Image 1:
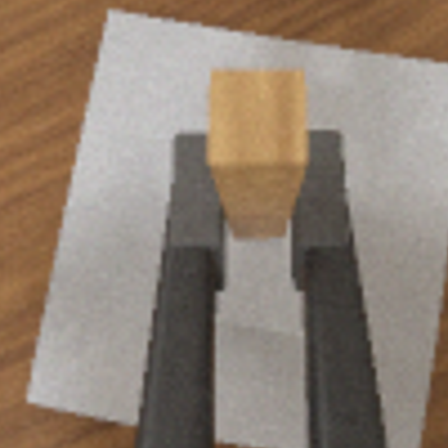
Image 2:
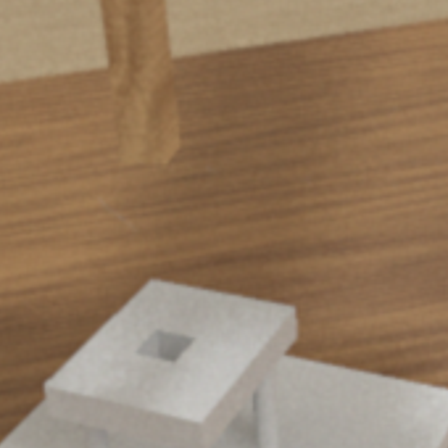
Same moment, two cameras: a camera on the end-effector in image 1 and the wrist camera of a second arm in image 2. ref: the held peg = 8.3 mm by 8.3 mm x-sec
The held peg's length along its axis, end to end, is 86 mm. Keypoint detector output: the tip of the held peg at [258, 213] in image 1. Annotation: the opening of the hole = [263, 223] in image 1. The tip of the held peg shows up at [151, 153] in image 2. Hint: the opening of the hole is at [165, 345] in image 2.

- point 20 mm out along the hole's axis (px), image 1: [263, 213]
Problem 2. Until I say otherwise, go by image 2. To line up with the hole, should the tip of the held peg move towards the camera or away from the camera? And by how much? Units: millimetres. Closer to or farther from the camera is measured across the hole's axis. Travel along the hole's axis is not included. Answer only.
1 mm towards
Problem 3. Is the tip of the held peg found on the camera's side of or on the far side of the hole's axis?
far side
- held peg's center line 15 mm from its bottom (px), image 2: [141, 73]
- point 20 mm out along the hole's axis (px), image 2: [154, 255]
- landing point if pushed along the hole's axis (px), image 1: [258, 232]
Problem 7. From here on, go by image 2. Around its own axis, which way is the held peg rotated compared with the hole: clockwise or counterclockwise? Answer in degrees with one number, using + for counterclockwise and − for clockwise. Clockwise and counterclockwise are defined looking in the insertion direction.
10
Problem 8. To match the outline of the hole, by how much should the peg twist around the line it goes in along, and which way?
Clockwise, 10°.
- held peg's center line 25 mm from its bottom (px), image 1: [258, 196]
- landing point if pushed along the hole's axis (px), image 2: [172, 340]
